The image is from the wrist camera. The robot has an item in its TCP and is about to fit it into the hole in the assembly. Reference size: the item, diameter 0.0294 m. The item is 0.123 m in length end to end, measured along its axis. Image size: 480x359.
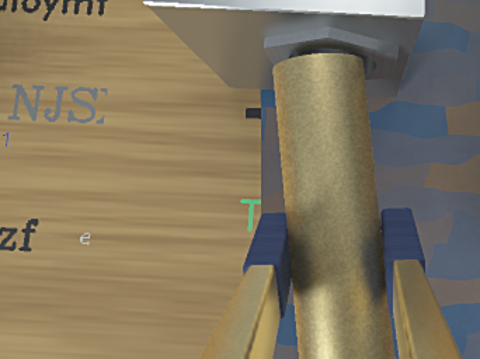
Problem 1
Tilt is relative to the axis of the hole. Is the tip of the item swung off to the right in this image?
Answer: No.

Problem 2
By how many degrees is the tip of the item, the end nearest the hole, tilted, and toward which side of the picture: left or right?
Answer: 9.6° to the left

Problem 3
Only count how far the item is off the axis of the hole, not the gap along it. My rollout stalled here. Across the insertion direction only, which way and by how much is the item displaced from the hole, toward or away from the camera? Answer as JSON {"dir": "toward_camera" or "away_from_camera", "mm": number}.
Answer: {"dir": "toward_camera", "mm": 9.2}

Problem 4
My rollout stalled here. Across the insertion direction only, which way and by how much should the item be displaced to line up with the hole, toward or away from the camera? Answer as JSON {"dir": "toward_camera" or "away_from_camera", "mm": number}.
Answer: {"dir": "away_from_camera", "mm": 9.2}

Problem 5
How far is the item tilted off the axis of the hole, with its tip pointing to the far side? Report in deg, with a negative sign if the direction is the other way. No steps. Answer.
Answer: -2.4

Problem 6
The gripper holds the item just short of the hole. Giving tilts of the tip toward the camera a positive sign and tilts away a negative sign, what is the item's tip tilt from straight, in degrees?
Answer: +2.4°

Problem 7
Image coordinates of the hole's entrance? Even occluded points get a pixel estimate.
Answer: [332, 63]

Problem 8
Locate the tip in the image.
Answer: [318, 66]

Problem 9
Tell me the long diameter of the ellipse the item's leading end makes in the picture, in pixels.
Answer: 90

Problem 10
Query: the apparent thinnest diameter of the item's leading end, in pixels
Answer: 23

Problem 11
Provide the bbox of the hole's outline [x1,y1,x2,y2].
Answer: [288, 48, 376, 76]

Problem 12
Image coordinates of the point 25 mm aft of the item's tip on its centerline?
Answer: [325, 142]

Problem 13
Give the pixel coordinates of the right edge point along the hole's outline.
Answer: [376, 67]

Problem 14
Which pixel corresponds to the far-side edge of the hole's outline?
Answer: [331, 75]

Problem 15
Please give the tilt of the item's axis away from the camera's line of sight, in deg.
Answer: 75.3

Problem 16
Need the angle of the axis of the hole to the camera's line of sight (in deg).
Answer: 72.4

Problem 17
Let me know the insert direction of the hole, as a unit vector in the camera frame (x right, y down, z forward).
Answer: [0.06, -0.99, 0.13]

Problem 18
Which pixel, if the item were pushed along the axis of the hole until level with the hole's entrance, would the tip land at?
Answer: [319, 53]

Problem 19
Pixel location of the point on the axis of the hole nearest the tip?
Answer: [331, 75]

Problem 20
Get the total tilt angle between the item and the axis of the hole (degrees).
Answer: 9.9
